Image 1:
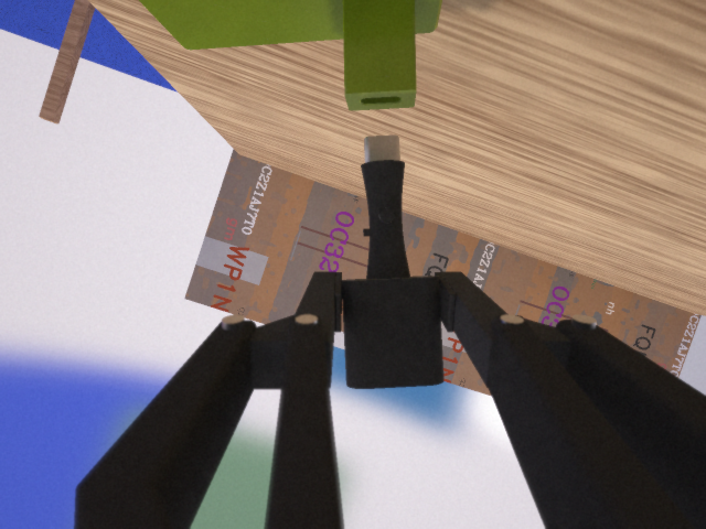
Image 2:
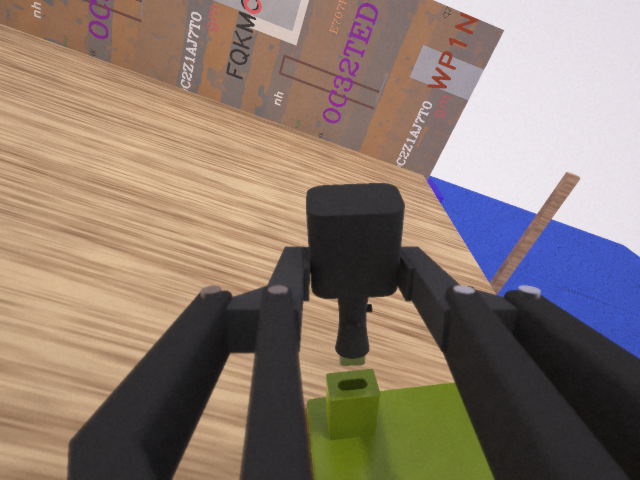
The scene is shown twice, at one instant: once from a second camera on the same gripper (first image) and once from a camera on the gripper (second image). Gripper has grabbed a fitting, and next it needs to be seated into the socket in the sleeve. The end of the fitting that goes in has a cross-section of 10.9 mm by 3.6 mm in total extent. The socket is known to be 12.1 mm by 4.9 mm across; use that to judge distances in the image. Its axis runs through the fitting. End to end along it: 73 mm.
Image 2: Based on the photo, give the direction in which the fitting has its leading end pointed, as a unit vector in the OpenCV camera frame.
[0.04, 0.84, 0.54]

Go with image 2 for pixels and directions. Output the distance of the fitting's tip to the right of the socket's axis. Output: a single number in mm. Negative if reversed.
-0.6

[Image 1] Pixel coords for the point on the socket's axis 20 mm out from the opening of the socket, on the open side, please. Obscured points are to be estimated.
[382, 167]

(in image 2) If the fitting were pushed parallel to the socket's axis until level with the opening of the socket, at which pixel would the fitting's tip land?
[351, 378]

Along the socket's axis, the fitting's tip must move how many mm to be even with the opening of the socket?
10.0 mm

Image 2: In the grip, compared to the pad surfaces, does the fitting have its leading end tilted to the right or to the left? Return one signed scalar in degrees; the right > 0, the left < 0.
3

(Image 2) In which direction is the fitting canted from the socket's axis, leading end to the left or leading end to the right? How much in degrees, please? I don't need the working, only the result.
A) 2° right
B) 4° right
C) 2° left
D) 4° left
A

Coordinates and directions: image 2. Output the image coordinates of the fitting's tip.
[352, 362]

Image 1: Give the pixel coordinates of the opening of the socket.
[380, 100]

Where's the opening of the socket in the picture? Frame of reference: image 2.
[352, 384]

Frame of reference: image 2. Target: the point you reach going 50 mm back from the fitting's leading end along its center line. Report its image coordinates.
[353, 261]

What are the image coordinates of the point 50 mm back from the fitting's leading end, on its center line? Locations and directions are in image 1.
[389, 300]

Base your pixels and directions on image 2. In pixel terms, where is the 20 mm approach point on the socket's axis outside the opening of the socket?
[354, 350]

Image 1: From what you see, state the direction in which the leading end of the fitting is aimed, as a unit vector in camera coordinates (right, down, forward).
[-0.05, -1.00, 0.01]

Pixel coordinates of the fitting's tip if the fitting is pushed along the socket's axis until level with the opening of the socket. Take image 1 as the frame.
[380, 104]

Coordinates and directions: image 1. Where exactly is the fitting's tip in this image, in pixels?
[381, 137]

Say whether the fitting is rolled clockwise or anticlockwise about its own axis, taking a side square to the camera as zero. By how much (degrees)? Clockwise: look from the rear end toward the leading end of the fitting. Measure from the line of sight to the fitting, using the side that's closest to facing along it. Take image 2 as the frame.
Anticlockwise, 5°

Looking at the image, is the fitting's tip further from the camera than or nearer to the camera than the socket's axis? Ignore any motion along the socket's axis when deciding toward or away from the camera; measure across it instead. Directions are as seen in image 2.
Further

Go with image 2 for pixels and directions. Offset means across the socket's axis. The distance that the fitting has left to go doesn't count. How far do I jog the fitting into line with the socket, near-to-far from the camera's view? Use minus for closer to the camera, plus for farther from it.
-2.8 mm

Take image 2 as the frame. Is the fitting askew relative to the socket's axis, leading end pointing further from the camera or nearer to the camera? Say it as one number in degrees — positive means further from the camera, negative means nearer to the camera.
1
